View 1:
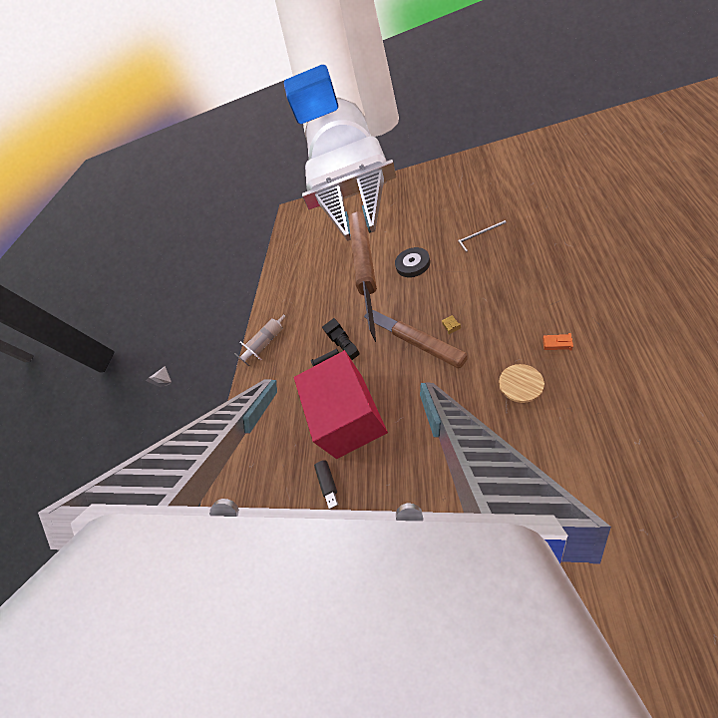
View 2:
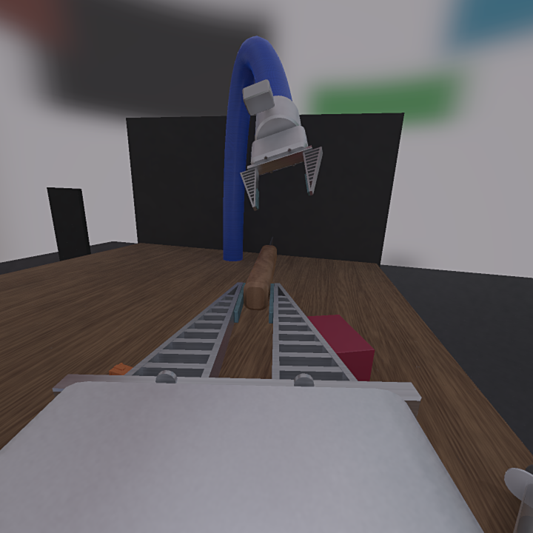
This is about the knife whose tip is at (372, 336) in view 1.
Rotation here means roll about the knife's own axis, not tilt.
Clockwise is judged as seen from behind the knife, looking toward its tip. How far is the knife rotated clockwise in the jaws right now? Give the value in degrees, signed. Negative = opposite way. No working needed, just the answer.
1
